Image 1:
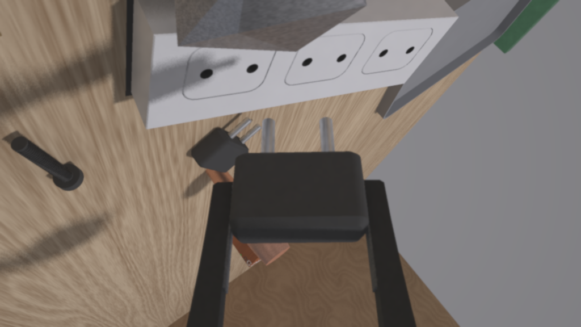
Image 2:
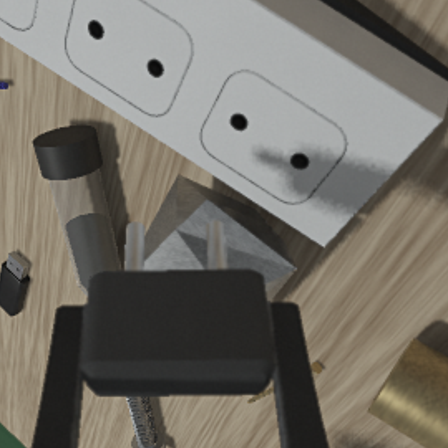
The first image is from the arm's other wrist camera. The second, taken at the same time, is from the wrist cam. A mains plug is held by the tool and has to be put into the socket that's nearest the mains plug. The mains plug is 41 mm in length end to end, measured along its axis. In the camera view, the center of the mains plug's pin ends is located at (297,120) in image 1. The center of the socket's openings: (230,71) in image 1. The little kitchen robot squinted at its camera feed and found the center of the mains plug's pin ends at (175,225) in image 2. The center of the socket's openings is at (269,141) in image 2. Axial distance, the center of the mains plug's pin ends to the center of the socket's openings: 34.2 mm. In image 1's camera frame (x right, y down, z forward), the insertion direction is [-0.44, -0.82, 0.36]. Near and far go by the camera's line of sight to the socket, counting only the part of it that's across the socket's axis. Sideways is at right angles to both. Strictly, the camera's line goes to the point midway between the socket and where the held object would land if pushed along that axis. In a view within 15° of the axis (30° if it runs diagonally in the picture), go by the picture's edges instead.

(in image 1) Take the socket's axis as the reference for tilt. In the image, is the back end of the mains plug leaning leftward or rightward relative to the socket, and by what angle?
Leftward, 22°
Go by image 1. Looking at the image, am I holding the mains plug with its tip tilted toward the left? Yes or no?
No
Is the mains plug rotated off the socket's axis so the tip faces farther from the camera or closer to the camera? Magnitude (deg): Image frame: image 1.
farther, 18 degrees
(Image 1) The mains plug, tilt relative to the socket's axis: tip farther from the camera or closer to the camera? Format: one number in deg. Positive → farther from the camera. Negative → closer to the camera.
18
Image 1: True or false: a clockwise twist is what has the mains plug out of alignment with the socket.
False
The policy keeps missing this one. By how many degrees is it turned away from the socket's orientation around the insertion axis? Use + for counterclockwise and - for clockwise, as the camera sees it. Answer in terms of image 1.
21°
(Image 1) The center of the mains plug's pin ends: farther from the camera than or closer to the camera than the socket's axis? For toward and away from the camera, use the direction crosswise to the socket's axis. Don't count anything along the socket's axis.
closer
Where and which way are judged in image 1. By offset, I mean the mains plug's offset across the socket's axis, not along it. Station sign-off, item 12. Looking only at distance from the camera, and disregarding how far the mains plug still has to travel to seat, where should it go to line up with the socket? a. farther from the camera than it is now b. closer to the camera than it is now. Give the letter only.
a
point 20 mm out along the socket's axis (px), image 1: (251,112)
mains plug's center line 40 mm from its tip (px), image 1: (298,230)
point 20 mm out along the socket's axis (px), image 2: (242,180)
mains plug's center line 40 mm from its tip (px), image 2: (177,379)
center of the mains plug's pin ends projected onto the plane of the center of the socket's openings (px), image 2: (228,156)
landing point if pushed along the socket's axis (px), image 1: (255,47)
